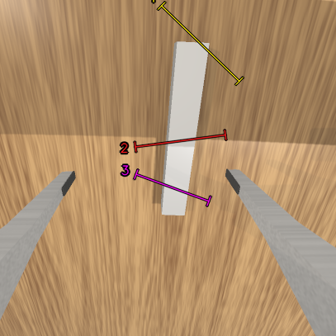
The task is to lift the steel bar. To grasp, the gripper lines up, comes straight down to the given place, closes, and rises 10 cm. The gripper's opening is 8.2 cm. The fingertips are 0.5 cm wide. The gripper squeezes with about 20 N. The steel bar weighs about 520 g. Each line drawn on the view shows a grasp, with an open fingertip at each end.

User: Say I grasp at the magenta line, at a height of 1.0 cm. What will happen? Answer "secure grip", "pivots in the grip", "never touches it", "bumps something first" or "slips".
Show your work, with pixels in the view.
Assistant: Open fingertips: [136, 174] and [208, 201]
Way in: clear.
The fingers overlap it by 0.8 cm from their tips.
Width at the pads: 2.6 cm
Once gripped, the pads press on it about 20° from head-on.
Weight: about 520 g
Center of mass: [180, 139], 5.3 cm horizontally from the middle of where it's gripped
That's more twist than the pads can resist.
Answer: pivots in the grip
